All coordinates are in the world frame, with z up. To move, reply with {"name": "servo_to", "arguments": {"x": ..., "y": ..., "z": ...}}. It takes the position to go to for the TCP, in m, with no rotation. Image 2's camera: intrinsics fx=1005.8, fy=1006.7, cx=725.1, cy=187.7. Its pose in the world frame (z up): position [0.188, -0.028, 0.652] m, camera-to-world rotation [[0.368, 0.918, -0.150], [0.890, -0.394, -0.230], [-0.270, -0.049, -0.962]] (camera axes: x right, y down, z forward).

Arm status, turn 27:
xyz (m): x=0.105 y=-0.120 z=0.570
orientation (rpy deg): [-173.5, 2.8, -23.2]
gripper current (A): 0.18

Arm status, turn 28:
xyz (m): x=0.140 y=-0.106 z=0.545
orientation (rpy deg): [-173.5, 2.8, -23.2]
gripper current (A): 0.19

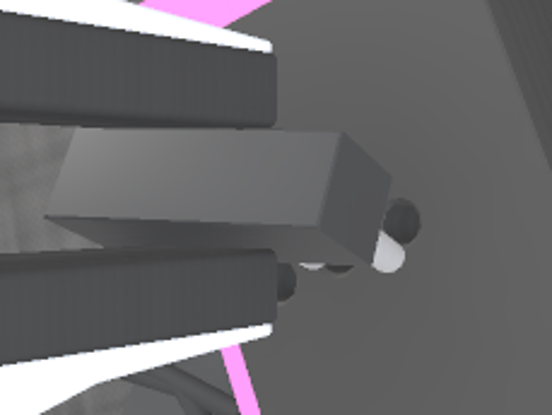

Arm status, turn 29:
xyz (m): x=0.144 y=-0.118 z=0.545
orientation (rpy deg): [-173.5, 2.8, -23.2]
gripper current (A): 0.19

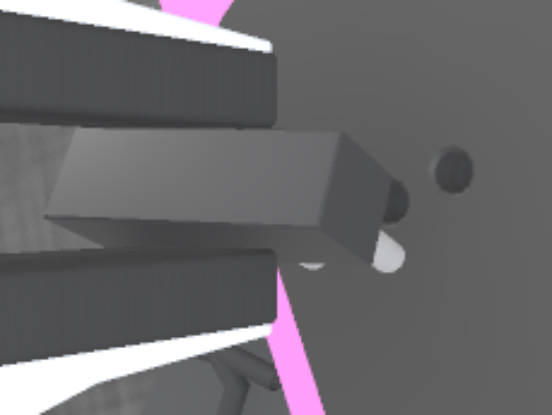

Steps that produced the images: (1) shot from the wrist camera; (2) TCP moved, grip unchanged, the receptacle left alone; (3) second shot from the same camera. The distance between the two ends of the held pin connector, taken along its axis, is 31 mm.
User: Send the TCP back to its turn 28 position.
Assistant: {"name": "servo_to", "arguments": {"x": 0.140, "y": -0.106, "z": 0.545}}
